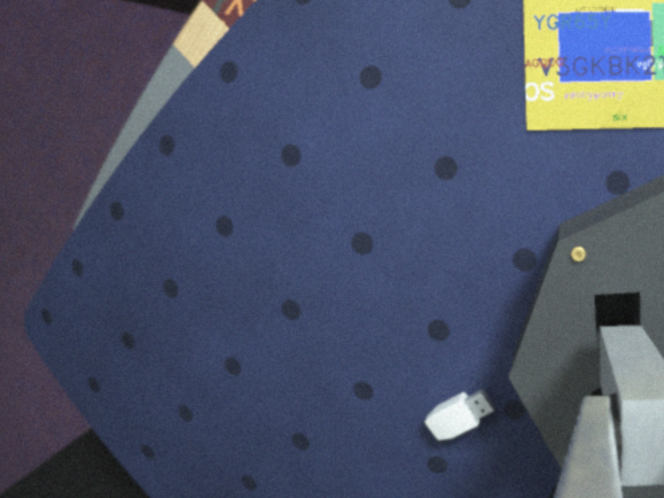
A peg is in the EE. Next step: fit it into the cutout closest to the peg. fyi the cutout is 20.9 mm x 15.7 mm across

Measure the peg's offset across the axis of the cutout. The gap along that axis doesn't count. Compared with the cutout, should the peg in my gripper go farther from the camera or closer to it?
It should go closer to the camera.

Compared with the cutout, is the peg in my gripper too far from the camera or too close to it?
It's too far from the camera.

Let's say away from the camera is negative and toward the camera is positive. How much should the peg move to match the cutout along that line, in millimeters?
+7.0 mm

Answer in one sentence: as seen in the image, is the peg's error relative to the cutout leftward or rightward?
Its error is leftward.

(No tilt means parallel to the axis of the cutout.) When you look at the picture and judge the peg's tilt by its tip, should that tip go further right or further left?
The tip should go further right.

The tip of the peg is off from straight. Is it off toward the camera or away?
away

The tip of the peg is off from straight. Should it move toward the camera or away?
toward

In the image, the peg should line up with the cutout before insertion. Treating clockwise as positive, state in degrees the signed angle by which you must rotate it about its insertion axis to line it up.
-2°
